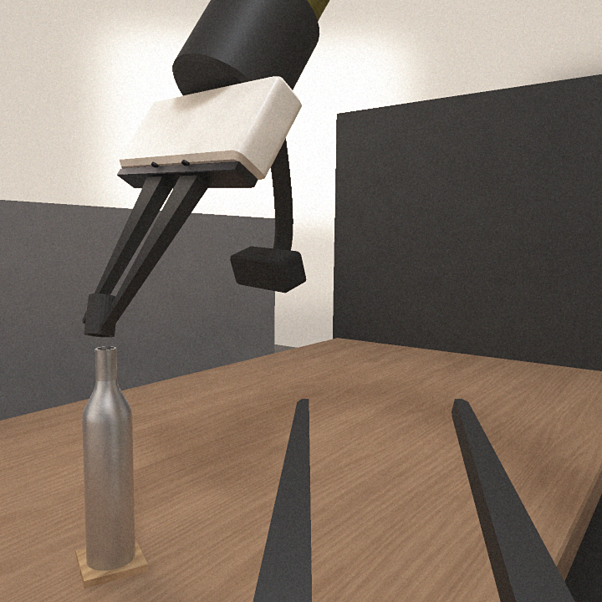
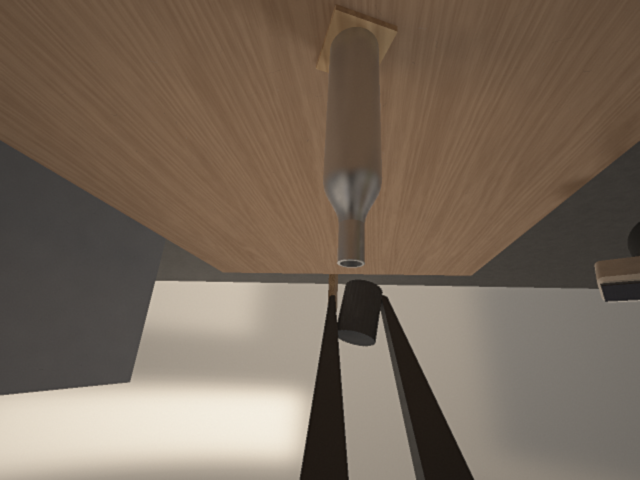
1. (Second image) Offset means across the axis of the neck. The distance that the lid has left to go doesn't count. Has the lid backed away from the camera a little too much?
Yes
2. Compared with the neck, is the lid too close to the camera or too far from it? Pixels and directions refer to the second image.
Too far
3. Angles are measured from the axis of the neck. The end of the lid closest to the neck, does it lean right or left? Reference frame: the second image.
It leans right.
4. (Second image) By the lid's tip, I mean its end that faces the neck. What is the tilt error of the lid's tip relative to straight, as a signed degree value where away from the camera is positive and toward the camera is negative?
+15.3°
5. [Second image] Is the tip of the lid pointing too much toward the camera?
No
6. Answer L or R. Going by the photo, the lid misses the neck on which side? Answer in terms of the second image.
R
